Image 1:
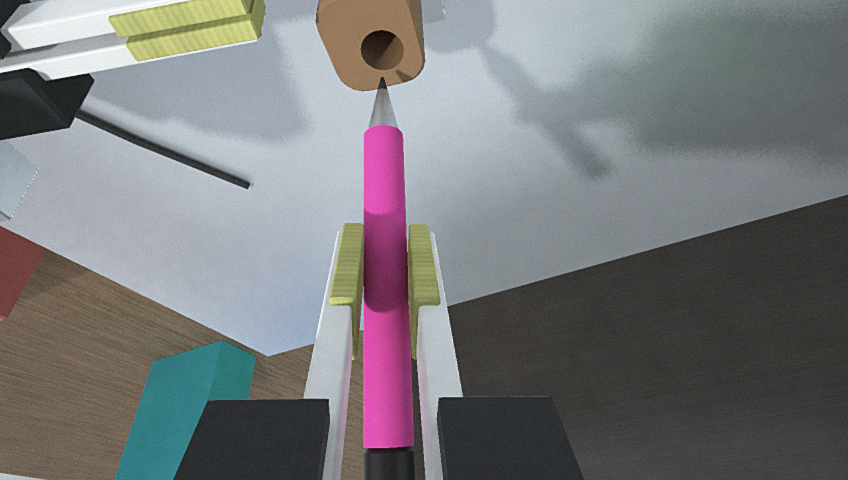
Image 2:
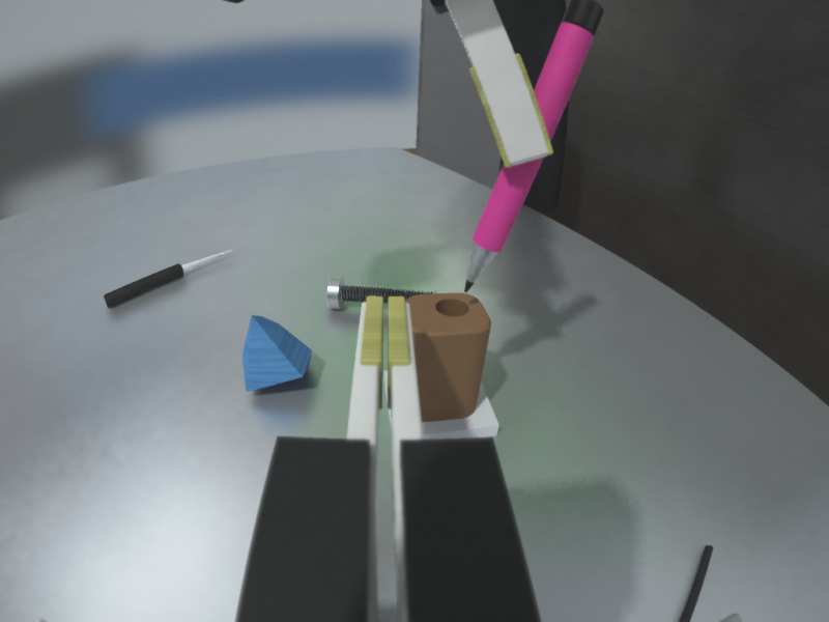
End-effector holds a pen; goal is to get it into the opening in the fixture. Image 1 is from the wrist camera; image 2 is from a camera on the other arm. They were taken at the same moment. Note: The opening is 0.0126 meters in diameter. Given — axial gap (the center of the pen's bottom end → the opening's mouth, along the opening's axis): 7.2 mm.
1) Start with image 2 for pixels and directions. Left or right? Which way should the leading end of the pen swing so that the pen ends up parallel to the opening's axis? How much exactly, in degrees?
right, 16 deg

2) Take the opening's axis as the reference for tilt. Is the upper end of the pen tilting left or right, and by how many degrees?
Right, 16 degrees

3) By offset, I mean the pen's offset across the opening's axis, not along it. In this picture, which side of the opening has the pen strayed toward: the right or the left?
It has strayed toward the right.

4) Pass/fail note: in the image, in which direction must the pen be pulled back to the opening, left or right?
Left

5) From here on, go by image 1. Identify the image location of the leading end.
(382, 78)

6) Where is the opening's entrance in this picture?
(382, 50)

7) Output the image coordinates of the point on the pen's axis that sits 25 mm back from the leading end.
(383, 153)

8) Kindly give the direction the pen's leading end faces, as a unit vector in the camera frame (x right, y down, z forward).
[-0.04, -0.94, 0.35]

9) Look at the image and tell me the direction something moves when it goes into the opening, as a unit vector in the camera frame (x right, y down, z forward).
[-0.03, -0.80, 0.60]

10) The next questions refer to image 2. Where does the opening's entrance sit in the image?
(452, 307)

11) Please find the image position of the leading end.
(465, 291)

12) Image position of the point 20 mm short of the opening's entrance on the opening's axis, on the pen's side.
(457, 258)

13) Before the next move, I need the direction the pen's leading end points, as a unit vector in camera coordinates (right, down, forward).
[-0.31, 0.80, 0.52]

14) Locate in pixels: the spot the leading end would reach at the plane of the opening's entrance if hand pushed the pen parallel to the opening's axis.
(463, 308)

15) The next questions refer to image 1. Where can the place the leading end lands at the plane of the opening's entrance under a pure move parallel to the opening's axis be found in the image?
(382, 64)
